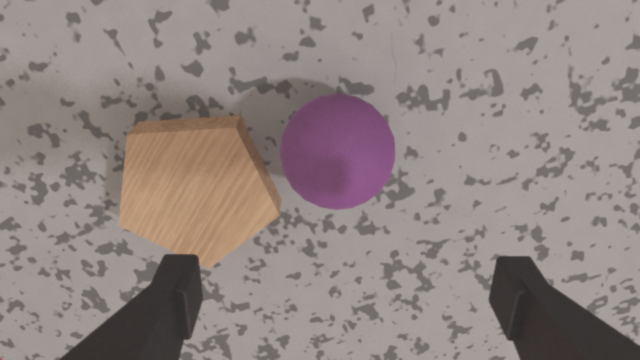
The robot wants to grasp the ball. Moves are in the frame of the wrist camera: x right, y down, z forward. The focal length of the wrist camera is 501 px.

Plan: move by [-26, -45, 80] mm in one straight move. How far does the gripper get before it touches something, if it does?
About 73 mm
